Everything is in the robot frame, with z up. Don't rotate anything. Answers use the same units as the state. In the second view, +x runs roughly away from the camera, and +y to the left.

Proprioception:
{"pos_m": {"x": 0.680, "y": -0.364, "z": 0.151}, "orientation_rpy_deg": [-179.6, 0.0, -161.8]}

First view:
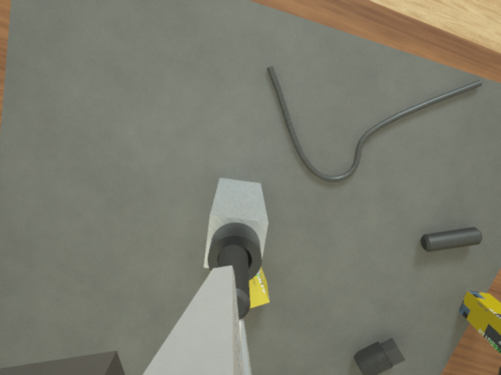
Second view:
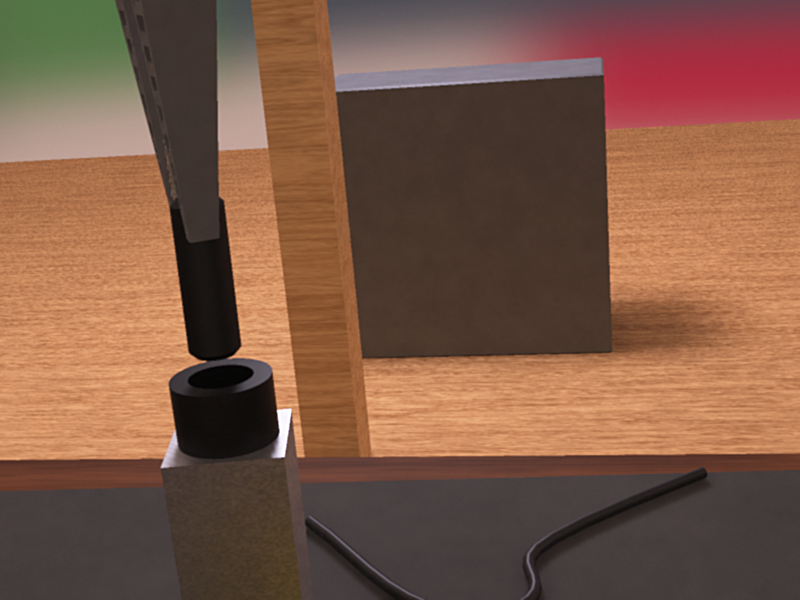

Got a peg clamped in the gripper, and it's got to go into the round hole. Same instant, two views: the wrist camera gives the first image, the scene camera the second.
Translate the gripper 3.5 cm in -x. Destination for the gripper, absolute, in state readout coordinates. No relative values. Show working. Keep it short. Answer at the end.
Now at {"x": 0.680, "y": -0.364, "z": 0.151}
Move by {"x": -0.035, "y": 0.000, "z": 0.000}
x: 0.680 - 0.035 = 0.645
y: -0.364 + 0.000 = -0.364
z: 0.151 + 0.000 = 0.151
Answer: {"x": 0.645, "y": -0.364, "z": 0.151}
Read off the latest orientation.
[-179.6, 0.0, -161.8]
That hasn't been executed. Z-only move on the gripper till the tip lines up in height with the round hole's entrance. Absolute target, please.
{"x": 0.680, "y": -0.364, "z": 0.146}
